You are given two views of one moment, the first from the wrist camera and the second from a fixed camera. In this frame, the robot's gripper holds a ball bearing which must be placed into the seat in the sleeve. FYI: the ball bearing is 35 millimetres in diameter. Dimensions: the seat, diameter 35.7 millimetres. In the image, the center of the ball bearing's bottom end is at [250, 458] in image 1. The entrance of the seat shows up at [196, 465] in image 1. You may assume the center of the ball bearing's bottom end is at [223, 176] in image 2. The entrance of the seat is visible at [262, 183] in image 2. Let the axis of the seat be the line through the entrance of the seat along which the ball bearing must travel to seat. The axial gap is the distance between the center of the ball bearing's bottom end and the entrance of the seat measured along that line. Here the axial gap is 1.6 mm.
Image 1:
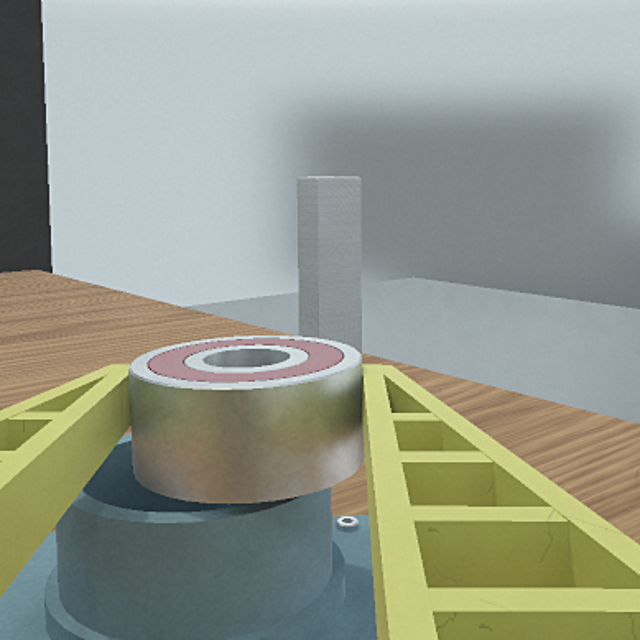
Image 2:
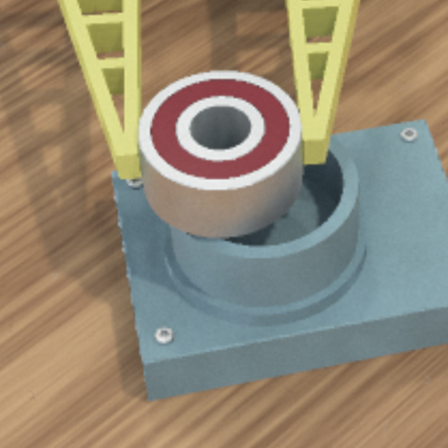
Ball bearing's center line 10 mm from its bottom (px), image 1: [248, 394]
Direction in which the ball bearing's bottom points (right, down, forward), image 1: [0.02, 1.00, 0.09]
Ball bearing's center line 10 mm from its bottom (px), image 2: [221, 145]
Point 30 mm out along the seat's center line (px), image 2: [257, 87]
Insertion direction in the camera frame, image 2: [-0.01, 0.74, 0.68]
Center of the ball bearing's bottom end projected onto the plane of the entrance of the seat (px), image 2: [223, 181]
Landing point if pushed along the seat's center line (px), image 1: [250, 468]
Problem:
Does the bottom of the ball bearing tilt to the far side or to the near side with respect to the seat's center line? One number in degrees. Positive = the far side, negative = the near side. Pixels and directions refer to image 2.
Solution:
1
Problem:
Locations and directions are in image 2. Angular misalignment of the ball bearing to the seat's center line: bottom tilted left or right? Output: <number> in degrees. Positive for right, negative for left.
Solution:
-1
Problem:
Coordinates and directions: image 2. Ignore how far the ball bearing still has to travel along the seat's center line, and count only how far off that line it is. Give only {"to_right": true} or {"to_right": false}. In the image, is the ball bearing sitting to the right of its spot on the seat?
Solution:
{"to_right": false}
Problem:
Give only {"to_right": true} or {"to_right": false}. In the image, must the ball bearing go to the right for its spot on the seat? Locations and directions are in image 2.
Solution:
{"to_right": true}
